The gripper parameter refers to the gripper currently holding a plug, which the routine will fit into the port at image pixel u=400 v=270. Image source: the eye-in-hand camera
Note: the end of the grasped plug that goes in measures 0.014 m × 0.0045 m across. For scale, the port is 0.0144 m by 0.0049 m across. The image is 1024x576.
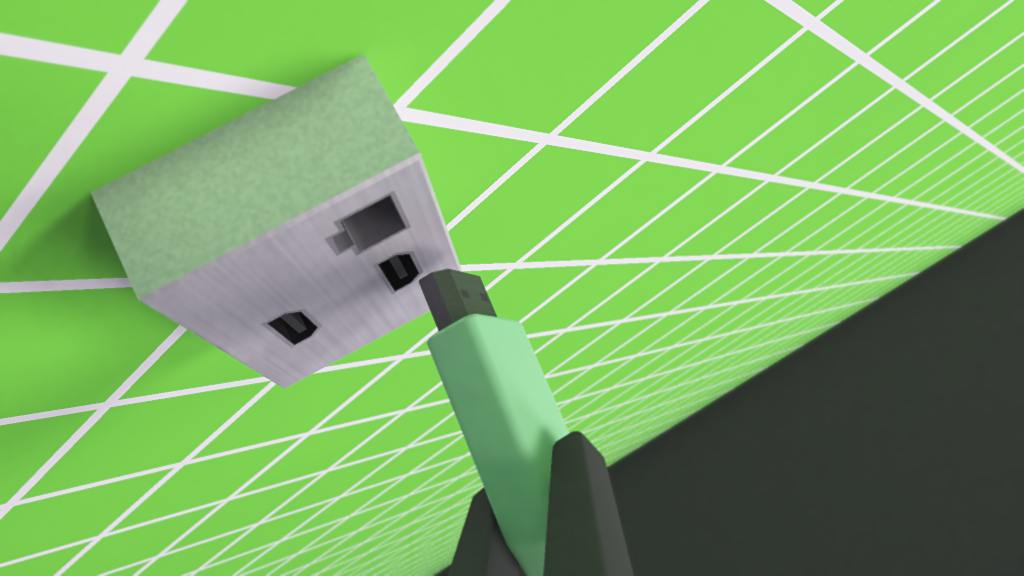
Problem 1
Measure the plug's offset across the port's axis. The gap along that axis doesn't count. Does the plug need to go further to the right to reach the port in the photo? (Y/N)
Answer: N

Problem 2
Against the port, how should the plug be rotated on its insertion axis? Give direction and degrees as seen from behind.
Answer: Clockwise 25°

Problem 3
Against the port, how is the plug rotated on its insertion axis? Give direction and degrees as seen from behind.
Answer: Anticlockwise 25°

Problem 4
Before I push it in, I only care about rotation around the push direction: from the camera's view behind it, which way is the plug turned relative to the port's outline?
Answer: Counterclockwise

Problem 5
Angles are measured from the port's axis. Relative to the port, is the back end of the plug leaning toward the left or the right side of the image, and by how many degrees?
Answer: Toward the left side, 6 degrees

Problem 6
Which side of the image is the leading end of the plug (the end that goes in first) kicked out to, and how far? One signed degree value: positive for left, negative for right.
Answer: -6°

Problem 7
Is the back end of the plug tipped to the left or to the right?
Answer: left
